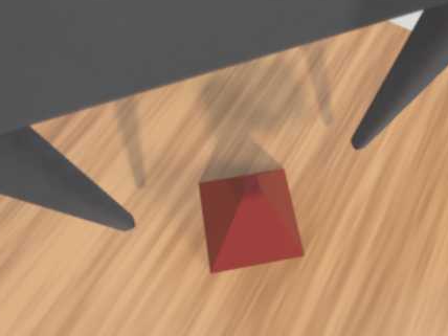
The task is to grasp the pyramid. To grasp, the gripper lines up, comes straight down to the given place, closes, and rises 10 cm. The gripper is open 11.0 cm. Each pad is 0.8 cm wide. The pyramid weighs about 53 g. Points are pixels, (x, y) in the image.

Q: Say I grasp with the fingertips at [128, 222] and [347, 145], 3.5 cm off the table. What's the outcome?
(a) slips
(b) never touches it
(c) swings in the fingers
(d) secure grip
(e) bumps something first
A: d
